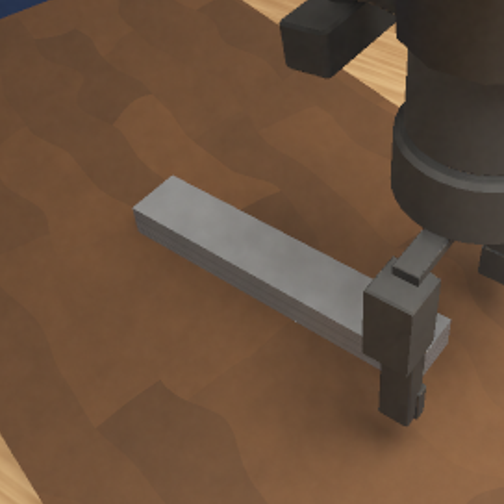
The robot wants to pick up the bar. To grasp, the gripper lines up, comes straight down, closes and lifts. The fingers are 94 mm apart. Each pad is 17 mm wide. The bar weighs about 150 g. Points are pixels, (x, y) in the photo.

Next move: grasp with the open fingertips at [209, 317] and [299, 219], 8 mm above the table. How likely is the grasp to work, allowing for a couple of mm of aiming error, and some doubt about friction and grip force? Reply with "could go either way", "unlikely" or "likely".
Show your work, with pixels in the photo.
Way in: clear.
The fingers overlap it by 14 mm from their tips.
Width at the pads: 37 mm
Once gripped, the pads press on it head-on.
Weight: about 150 g
Center of mass: [281, 272], 17 mm horizontally from the middle of where it's gripped
The pads can hold that.
Answer: likely
